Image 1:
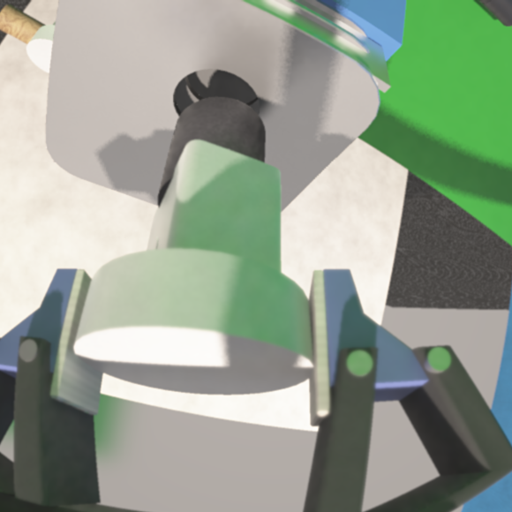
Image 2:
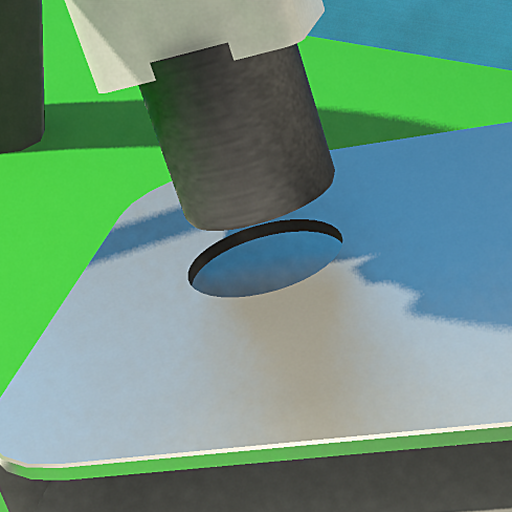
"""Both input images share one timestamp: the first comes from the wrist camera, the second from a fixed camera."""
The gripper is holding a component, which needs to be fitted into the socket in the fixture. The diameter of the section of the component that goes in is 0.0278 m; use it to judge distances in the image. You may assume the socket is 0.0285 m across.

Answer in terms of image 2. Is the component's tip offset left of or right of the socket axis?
right
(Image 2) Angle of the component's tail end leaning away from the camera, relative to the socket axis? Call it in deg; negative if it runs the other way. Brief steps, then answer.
If it were straight, the component would be seen about 68° from end-on
It's seen about 73° from end-on
Its tail end leans 73 - 68 = 5° away from the camera, so its leading end points towards the camera
Final answer: 5
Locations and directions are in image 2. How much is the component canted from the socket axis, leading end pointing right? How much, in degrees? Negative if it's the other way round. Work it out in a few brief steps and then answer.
Leading end at [261, 198]
30 mm back along its center line: [208, 35]
If it were straight, that would be at [216, 36]
The difference has a component of 7.9 px left
At about 5.99 px/mm, that's 7.9 / 5.99 = 1.3 mm
Its tail end leans asin(1.3 / 30) = 2° that way, so its leading end points right
Final answer: 2
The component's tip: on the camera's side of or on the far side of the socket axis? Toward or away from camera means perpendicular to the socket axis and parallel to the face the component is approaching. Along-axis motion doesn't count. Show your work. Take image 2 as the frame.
Image 2: leading end at [261, 198], socket at [264, 256]
Image 1: leading end at [220, 131], socket at [215, 105]
Let g be the gap along the axis, d the offset away from image 2's camera, and s the offset to the right in image 2
s ≈ 2.3 mm
In image 2 it looks 10.0 mm out along the axis: 0.91 g + 0.42 d = 10.0
In image 1 it looks 4.0 mm across the axis (right is positive): 0.98 d + 0.17 s = 4.0
Solving: g = 9.3 mm, d = 3.7 mm
Final answer: far side
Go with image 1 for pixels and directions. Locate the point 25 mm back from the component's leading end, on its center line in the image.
[212, 191]
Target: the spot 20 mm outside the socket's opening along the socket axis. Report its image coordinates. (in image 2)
[235, 153]
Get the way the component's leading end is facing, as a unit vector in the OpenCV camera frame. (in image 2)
[0.29, 0.88, 0.38]
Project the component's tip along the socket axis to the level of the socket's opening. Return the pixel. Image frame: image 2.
[274, 244]
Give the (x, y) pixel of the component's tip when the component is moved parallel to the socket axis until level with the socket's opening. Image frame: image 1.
[226, 112]
